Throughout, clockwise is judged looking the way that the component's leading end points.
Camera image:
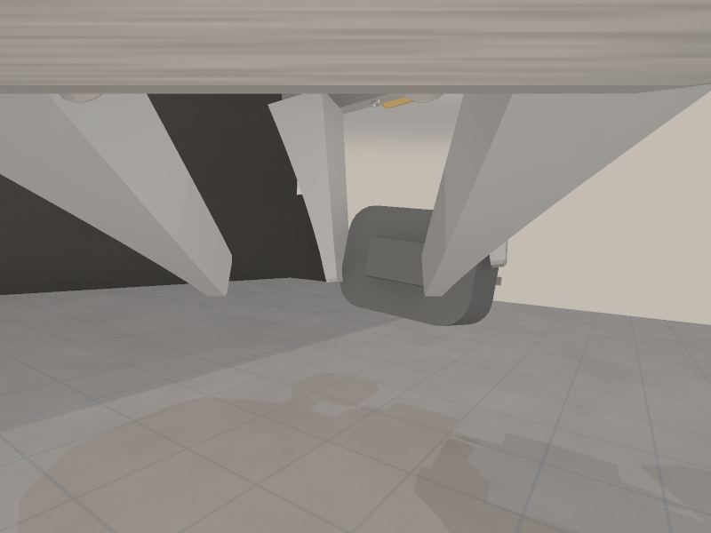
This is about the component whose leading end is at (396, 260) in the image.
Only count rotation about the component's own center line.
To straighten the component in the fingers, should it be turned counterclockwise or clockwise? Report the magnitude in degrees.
16 degrees clockwise
